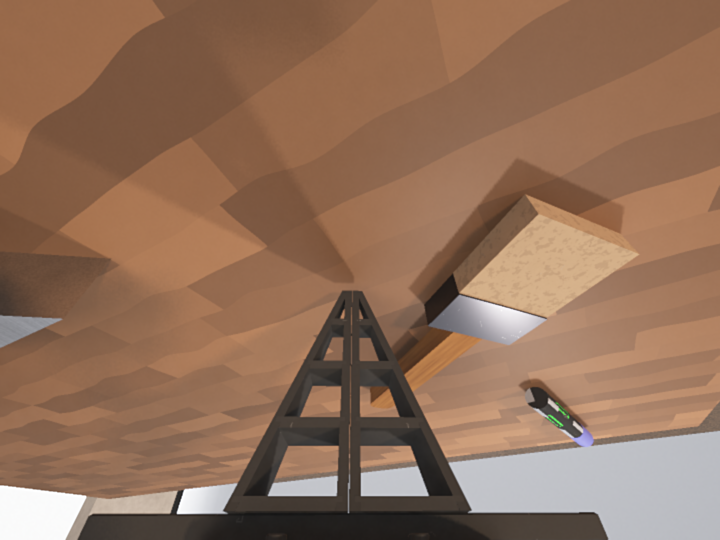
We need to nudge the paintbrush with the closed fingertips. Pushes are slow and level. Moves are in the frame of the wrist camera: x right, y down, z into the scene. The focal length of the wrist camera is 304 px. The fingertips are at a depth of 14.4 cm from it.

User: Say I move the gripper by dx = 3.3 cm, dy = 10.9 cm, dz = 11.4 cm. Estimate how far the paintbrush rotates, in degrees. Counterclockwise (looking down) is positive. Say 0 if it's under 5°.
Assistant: 10

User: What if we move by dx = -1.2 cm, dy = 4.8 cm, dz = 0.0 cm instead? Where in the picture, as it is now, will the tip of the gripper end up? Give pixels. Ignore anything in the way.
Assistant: [327, 394]
